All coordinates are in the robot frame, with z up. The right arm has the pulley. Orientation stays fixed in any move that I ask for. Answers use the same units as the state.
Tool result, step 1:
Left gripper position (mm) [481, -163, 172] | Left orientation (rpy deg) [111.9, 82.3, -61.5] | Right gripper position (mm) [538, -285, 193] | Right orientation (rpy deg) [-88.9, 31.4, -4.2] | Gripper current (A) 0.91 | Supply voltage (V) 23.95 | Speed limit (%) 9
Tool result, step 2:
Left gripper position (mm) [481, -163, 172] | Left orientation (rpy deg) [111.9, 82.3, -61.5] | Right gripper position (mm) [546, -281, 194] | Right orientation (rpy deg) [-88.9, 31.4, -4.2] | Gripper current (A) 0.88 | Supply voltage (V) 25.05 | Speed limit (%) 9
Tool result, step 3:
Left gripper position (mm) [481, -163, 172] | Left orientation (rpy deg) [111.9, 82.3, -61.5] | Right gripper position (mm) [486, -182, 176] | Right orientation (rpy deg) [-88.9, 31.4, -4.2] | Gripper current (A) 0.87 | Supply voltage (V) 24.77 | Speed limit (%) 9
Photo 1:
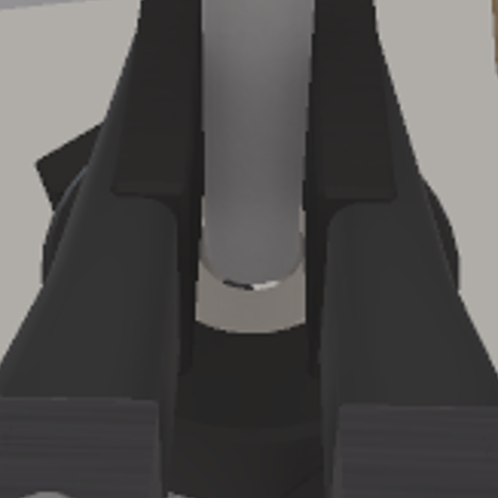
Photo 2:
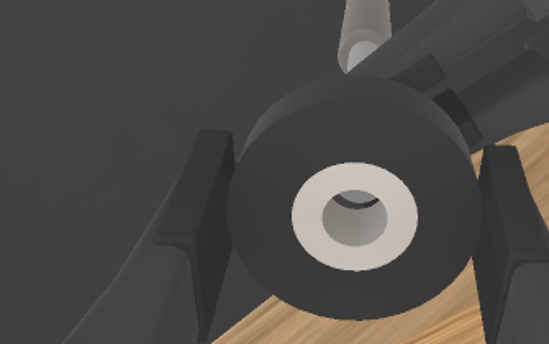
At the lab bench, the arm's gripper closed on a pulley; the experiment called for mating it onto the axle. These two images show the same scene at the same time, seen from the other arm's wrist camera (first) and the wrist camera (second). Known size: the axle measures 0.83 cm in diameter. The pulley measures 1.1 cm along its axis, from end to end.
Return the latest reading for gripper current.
0.87 A
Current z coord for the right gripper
176 mm
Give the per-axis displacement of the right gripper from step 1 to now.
[-52, 103, -17]
